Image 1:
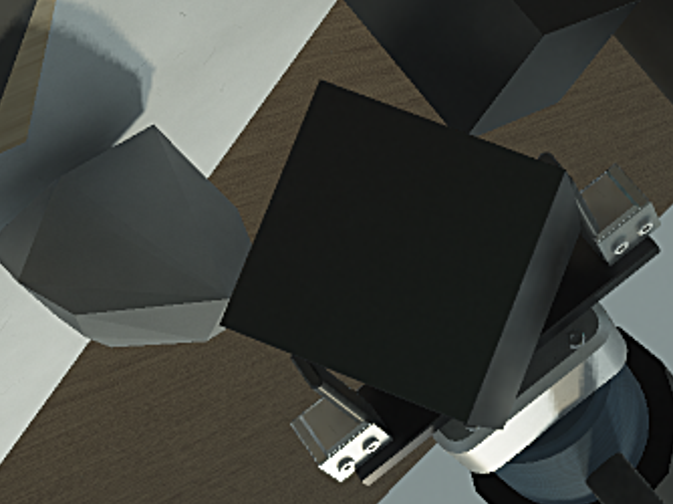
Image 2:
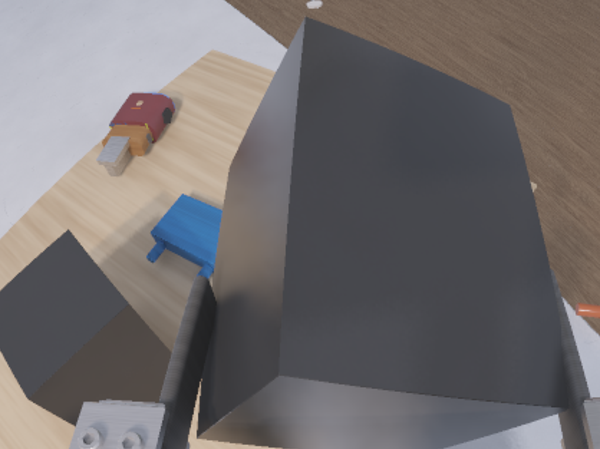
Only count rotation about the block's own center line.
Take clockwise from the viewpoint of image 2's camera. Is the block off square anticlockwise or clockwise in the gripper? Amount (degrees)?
30.2 degrees clockwise
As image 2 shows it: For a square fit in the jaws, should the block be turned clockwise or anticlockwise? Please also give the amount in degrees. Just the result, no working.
30.2 degrees anticlockwise
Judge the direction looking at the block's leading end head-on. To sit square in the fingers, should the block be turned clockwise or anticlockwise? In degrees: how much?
30.2 degrees clockwise
